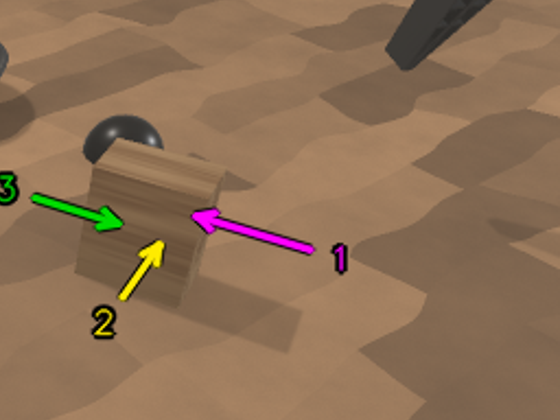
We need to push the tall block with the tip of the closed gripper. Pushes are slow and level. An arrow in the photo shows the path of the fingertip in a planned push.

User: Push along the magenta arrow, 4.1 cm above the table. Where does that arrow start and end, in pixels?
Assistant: From (310, 249) to (196, 216)

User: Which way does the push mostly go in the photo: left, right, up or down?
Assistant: left

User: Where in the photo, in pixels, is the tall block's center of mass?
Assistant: (147, 222)

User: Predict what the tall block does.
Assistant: It slides along with almost no turn.
